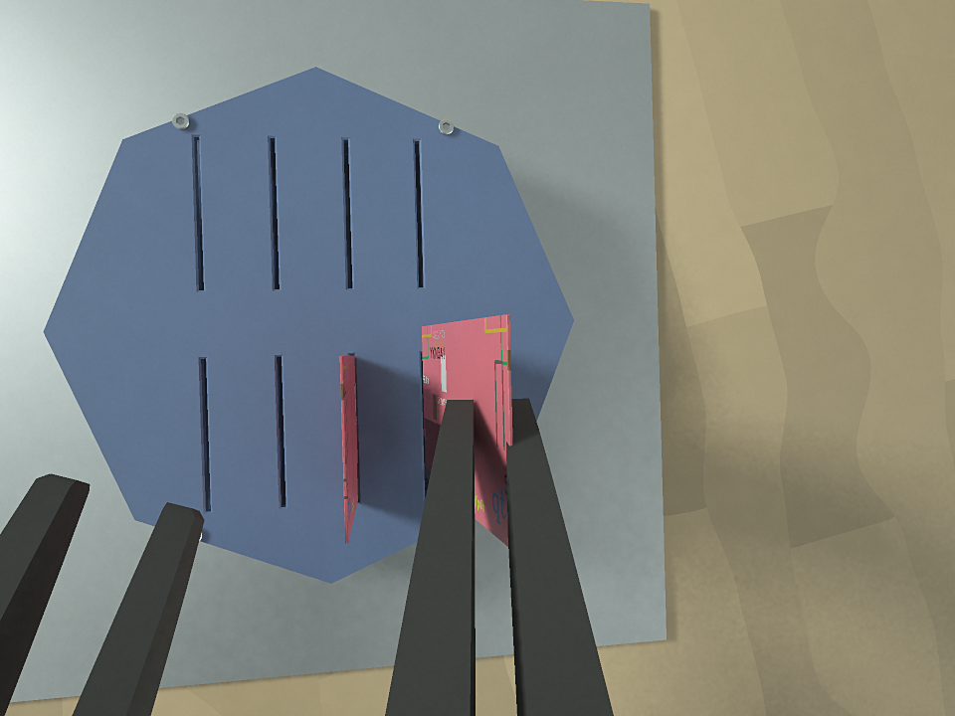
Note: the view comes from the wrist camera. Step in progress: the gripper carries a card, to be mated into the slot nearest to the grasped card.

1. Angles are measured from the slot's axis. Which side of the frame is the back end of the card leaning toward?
Right
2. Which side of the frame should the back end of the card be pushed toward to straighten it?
Left
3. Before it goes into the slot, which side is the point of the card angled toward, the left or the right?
It's angled toward the left.
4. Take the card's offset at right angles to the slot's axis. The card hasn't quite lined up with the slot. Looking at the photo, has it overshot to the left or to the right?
It has overshot to the left.
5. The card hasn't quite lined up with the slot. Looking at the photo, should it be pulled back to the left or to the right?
It should be pulled back to the right.
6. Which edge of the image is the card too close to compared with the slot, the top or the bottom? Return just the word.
top
